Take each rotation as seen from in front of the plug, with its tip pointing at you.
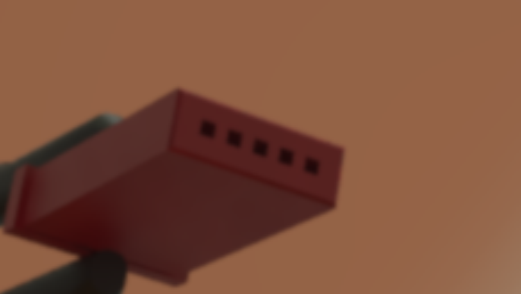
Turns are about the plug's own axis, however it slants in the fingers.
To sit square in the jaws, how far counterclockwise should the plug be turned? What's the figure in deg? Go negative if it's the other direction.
5.2
